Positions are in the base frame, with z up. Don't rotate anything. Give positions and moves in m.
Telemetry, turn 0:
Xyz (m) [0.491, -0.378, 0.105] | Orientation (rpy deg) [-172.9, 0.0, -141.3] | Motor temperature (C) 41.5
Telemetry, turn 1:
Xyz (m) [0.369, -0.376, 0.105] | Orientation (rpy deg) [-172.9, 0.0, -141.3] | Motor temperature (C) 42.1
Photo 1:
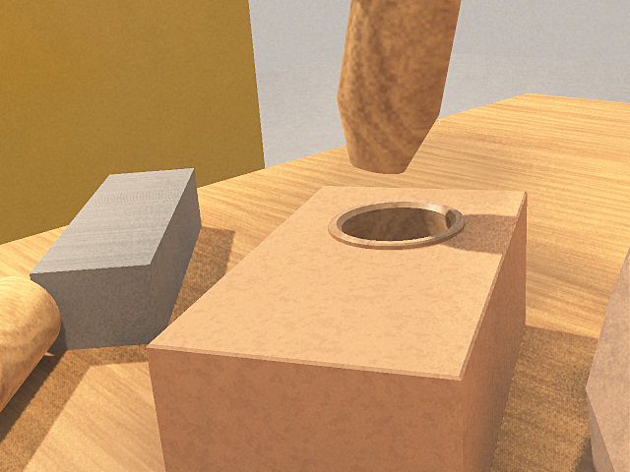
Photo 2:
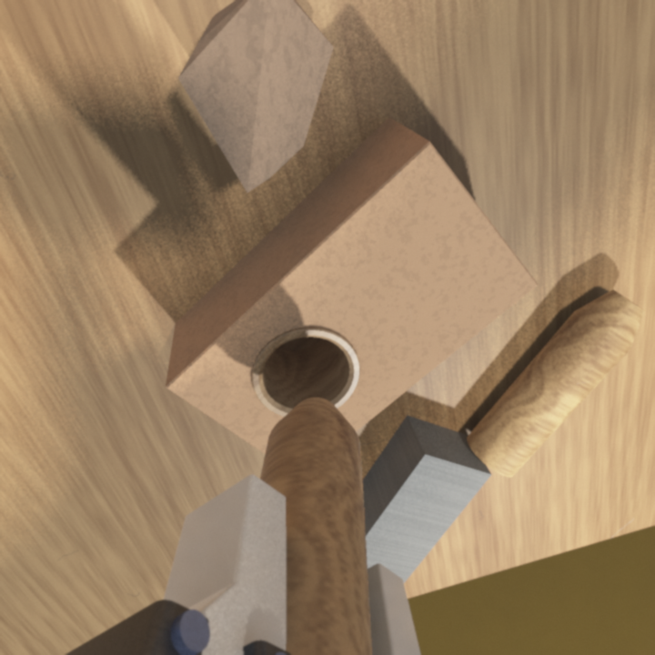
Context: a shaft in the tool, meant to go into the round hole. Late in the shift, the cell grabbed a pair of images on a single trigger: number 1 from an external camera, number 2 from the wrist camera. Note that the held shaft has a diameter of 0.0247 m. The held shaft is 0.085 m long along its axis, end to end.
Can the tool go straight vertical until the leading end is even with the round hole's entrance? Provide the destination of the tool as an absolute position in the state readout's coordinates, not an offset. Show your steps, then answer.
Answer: Now at [0.369, -0.376, 0.105]
Move by [0.000, 0.000, -0.013]
x: 0.369 + 0.000 = 0.369
y: -0.376 + 0.000 = -0.376
z: 0.105 - 0.013 = 0.092
Answer: [0.369, -0.376, 0.092]
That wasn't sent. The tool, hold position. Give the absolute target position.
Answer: [0.369, -0.376, 0.105]
